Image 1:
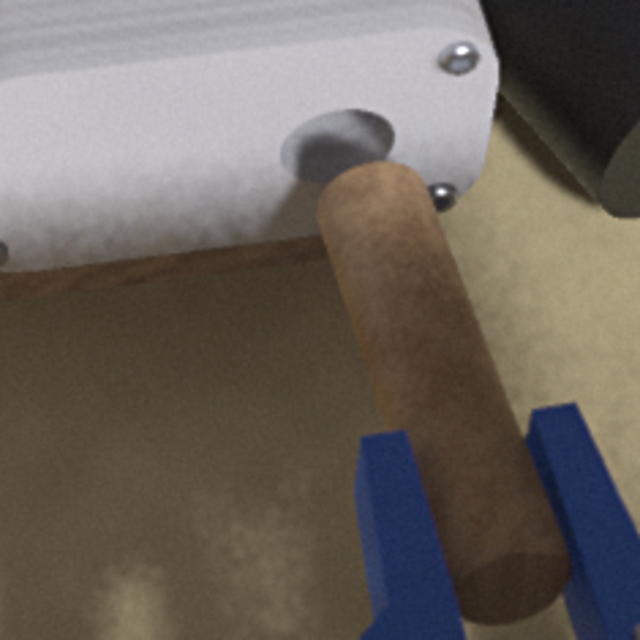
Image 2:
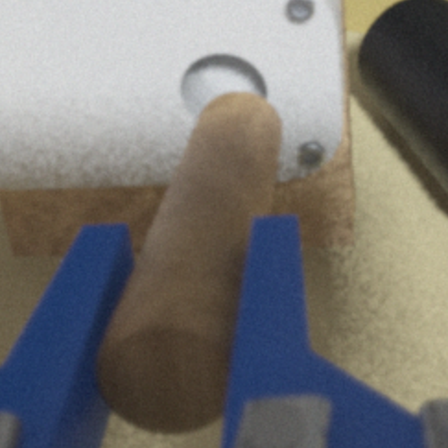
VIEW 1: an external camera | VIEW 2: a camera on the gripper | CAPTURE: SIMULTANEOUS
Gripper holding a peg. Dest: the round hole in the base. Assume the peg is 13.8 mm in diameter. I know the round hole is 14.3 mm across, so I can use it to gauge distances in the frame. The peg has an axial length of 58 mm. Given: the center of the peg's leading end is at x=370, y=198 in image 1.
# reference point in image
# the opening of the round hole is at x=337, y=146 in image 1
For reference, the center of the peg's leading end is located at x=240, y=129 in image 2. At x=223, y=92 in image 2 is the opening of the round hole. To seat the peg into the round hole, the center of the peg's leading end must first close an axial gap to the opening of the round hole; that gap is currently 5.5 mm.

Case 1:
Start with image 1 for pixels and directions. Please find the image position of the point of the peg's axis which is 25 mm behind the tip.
x=425, y=352

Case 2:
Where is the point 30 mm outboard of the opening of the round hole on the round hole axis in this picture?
x=392, y=354

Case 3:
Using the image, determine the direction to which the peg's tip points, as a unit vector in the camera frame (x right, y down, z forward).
[-0.17, -0.63, 0.76]

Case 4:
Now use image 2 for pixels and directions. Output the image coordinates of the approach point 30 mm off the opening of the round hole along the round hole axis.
x=189, y=206

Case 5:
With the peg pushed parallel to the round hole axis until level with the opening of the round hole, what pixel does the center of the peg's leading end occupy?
x=244, y=111

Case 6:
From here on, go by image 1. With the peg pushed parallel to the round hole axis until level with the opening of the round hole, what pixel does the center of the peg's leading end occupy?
x=360, y=162

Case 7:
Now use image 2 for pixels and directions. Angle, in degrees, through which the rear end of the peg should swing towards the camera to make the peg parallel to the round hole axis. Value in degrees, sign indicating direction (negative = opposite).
-9

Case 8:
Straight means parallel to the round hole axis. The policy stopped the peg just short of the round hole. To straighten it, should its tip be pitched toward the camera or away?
Its tip should be pitched toward the camera.

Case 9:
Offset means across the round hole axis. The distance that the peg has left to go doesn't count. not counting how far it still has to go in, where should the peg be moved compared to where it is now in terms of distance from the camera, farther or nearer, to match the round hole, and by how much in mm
nearer, 2.6 mm

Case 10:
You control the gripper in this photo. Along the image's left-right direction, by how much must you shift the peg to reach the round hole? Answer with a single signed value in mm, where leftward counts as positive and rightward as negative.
+4.1 mm

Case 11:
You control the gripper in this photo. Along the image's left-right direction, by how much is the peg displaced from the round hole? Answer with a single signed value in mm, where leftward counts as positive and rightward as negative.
-4.1 mm
